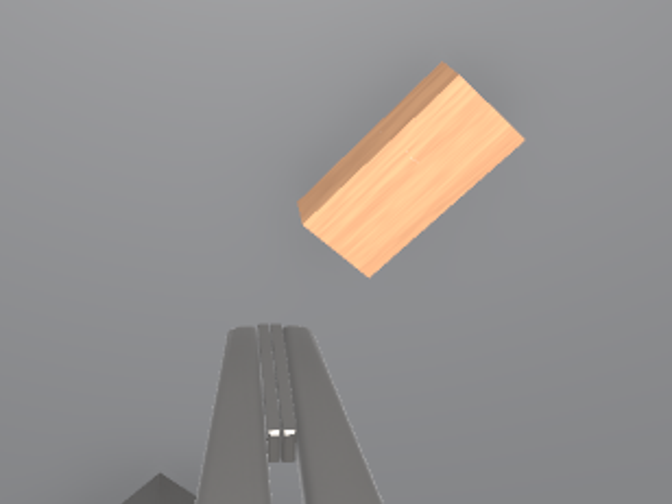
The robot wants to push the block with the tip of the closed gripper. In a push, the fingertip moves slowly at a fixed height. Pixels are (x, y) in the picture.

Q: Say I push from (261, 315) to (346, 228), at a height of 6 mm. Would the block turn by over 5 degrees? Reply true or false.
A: false
